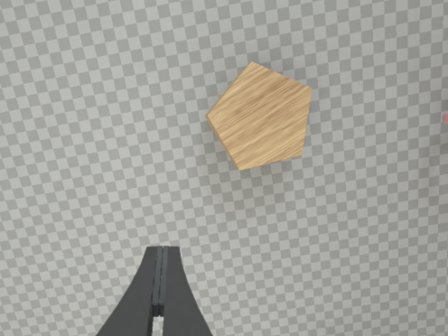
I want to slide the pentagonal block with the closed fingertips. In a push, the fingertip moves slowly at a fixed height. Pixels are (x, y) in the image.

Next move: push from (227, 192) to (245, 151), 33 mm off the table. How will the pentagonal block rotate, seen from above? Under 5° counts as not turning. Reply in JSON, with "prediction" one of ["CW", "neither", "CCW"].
{"prediction": "neither"}
